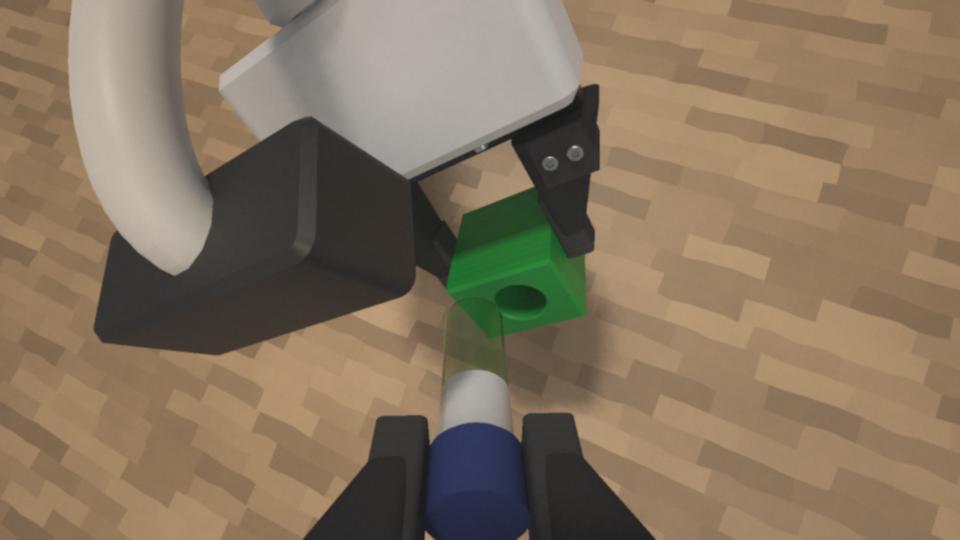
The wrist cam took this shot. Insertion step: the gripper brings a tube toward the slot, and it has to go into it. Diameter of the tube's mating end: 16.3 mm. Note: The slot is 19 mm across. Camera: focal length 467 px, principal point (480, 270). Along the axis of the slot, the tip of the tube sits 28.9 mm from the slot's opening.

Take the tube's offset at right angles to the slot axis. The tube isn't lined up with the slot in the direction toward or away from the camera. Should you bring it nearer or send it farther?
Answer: Farther
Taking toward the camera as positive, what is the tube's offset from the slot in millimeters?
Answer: 26.3 mm
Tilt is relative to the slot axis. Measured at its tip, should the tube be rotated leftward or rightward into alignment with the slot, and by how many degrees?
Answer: Rightward, 7°
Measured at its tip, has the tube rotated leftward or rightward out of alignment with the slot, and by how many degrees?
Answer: Leftward, 7°
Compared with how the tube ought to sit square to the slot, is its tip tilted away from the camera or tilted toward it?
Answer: Away from the camera
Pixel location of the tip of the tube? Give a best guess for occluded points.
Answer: (474, 318)
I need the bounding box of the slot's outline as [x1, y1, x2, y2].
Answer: [495, 286, 546, 319]
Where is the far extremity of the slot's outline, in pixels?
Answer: (517, 318)
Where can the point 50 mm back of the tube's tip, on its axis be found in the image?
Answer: (476, 476)
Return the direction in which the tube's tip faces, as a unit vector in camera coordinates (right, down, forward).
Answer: [-0.02, -0.54, 0.84]
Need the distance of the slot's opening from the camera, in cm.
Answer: 17.3 cm
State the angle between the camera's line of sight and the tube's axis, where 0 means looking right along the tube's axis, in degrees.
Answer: 38°
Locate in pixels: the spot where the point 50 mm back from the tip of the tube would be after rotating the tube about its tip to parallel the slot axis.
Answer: (444, 503)
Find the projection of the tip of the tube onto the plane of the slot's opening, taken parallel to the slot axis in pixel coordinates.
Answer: (485, 248)
